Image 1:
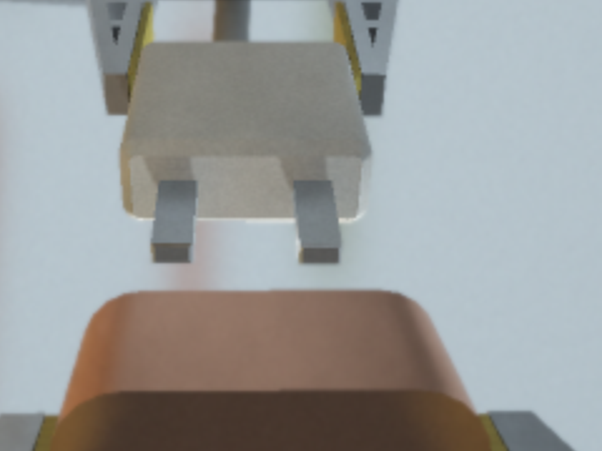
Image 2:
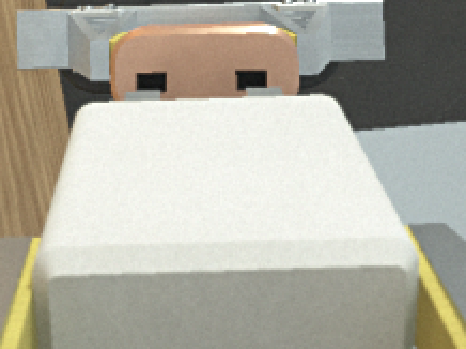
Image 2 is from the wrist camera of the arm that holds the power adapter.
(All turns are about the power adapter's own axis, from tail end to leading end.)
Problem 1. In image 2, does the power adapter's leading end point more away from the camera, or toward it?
away
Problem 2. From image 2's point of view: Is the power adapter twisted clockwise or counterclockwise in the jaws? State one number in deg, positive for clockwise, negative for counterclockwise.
0
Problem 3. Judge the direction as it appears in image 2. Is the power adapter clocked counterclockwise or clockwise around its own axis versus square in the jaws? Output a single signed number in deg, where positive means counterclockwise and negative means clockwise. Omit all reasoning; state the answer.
0
